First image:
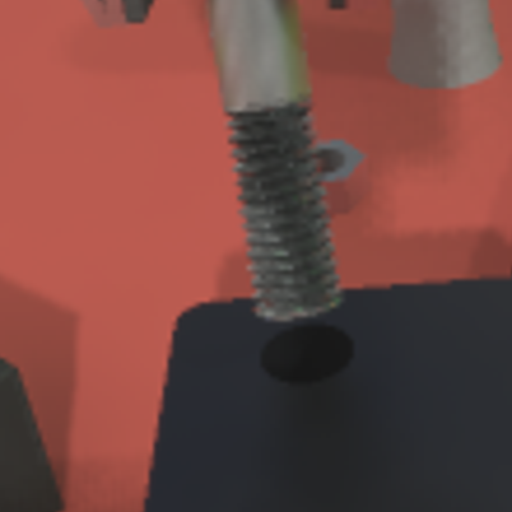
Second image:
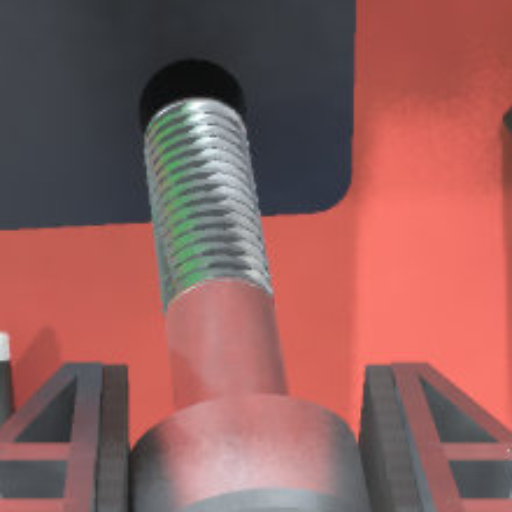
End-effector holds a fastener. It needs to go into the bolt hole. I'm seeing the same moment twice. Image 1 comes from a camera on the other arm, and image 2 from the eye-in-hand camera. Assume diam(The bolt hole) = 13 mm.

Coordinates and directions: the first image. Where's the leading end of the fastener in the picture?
(300, 307)
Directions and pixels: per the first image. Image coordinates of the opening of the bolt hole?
(307, 353)
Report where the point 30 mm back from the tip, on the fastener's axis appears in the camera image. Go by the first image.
(264, 84)
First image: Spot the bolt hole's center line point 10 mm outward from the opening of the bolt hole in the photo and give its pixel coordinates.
(297, 293)
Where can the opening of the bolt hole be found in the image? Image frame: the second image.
(192, 112)
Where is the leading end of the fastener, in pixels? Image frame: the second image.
(194, 135)
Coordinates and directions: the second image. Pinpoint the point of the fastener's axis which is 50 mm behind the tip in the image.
(244, 490)
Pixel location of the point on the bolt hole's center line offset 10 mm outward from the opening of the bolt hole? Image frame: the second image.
(195, 142)
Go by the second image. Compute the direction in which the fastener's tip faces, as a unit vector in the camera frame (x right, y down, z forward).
[-0.09, -0.81, 0.58]
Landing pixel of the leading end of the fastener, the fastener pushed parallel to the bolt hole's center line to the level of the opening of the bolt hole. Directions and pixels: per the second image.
(191, 111)
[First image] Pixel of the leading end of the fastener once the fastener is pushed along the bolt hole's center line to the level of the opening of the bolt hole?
(307, 353)
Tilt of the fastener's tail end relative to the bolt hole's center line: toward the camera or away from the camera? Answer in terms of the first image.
away
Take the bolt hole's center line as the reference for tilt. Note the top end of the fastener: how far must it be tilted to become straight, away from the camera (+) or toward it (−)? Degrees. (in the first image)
-21°
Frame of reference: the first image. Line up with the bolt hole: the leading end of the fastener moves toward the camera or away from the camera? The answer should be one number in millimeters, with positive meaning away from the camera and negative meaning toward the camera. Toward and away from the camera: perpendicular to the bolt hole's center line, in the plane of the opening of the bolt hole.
0
